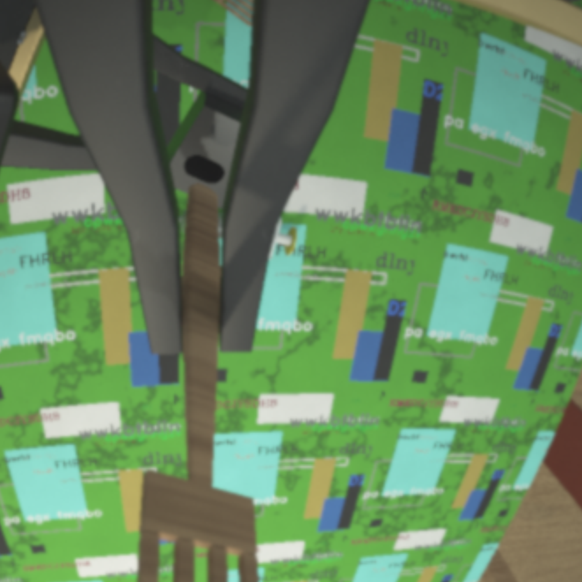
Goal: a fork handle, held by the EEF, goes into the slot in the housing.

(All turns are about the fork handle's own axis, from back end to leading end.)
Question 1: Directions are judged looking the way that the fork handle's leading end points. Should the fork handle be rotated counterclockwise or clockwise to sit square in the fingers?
Counterclockwise
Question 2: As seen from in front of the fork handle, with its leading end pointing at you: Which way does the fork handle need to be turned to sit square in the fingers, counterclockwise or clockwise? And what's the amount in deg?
28 deg clockwise
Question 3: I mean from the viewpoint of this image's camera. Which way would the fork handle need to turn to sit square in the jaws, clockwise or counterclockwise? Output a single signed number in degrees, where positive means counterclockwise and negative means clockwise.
28
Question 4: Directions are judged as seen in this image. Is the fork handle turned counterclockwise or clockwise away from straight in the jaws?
Clockwise
